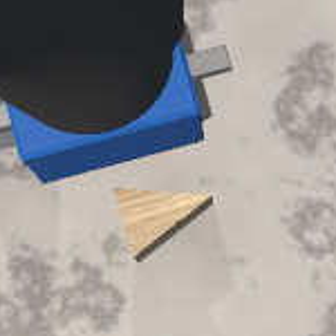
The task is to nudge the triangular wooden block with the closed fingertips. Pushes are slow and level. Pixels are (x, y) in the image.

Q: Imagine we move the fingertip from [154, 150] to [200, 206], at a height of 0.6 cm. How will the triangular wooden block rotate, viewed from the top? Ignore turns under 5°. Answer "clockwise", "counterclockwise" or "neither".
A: clockwise
